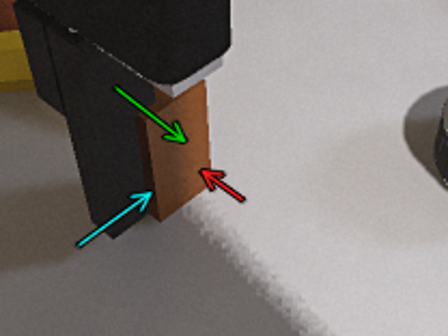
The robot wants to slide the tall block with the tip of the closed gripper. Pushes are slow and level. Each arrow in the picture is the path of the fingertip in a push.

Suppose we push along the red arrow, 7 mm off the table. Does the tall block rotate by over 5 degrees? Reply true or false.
true
